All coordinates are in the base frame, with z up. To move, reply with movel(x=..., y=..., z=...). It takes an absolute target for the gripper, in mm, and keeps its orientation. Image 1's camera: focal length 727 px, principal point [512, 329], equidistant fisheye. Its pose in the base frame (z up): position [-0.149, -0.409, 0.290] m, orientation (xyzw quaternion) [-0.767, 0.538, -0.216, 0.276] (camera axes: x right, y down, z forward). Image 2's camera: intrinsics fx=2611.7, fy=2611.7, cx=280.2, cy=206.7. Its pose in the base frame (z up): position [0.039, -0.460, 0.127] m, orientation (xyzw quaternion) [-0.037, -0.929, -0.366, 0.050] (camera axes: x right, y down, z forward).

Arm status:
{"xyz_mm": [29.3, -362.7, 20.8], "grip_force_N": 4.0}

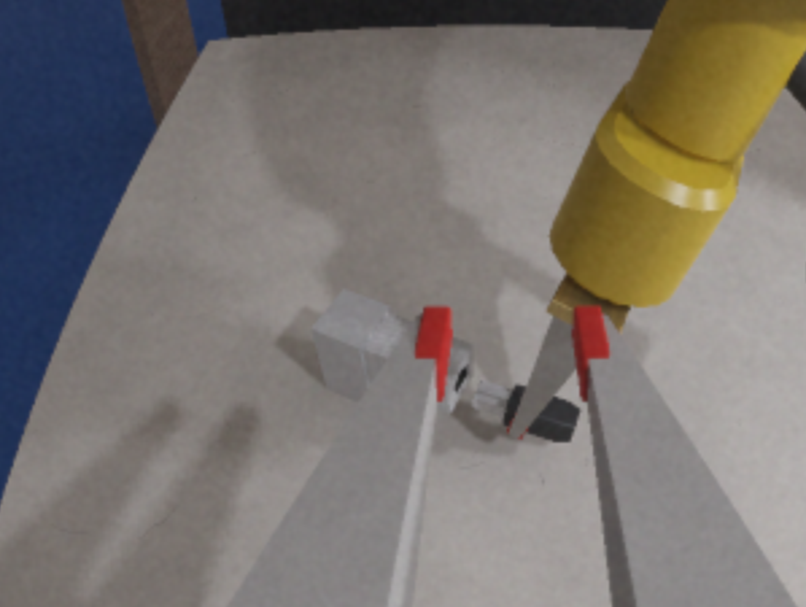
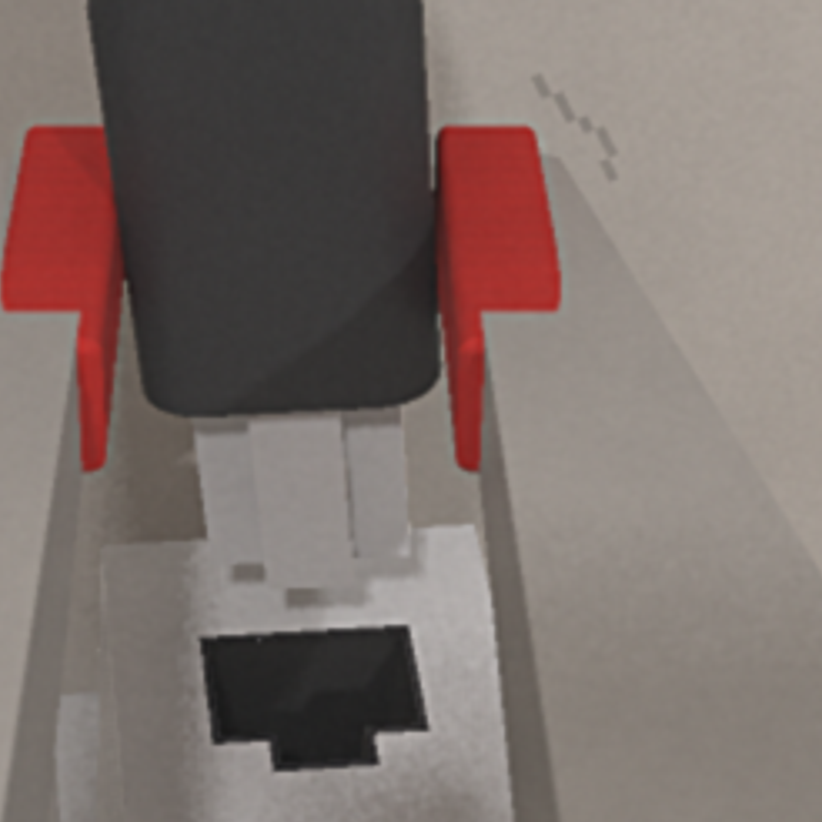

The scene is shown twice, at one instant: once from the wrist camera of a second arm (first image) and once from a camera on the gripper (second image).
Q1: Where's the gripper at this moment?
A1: [29.3, -362.7, 20.8]
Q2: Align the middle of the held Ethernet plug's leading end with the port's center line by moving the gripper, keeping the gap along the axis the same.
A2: movel(x=29.4, y=-362.7, z=26.7)
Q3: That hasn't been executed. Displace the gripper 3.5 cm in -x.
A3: movel(x=-5.7, y=-362.7, z=20.8)
